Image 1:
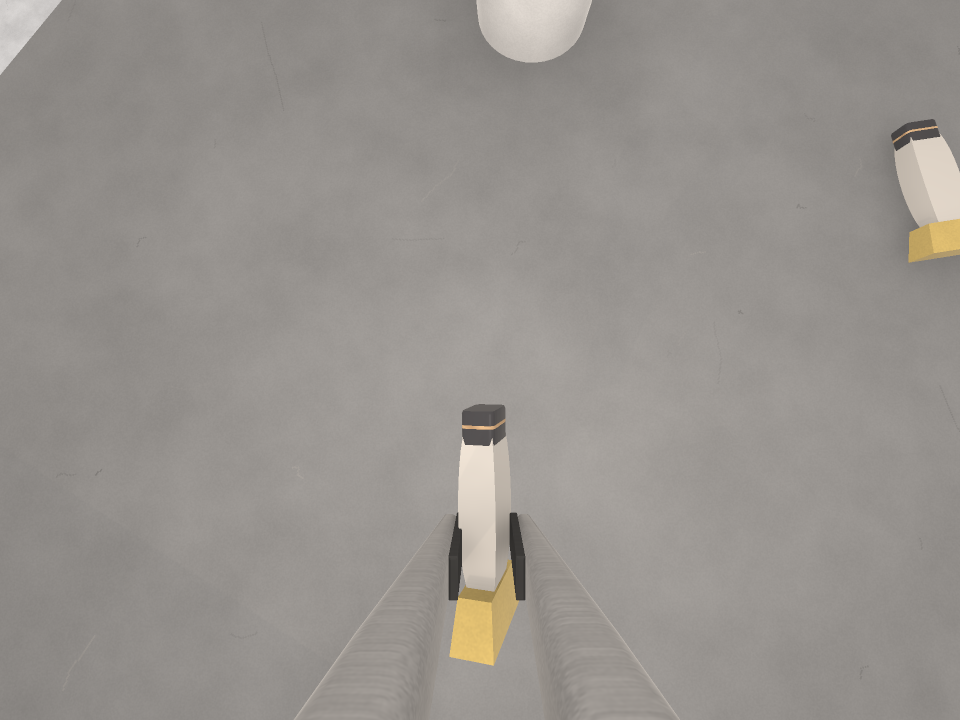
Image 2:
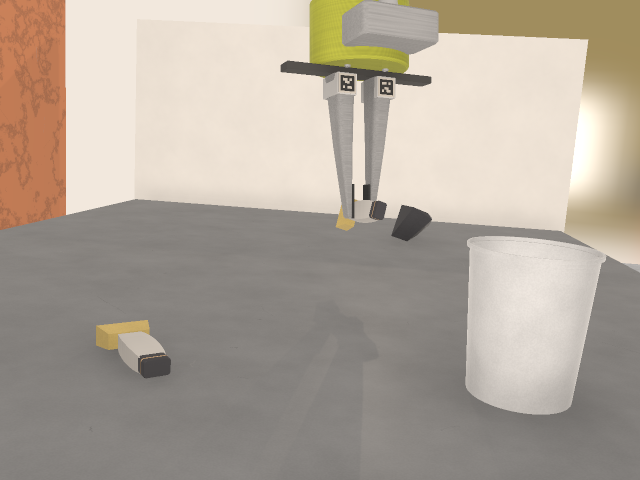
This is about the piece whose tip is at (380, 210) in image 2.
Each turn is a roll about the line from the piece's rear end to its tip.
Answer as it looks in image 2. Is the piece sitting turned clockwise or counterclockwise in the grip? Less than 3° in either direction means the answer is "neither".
Clockwise
